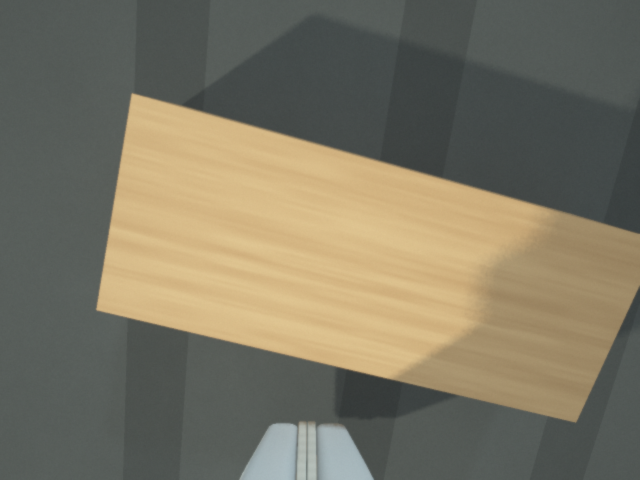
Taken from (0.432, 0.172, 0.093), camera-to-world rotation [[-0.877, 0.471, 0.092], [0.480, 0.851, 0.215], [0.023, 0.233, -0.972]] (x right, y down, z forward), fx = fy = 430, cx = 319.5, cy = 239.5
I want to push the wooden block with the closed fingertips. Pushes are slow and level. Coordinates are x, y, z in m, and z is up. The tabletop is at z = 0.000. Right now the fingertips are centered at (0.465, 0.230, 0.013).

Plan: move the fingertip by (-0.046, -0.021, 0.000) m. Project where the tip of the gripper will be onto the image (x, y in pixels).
(461, 274)

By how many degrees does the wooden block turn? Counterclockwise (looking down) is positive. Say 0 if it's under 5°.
30
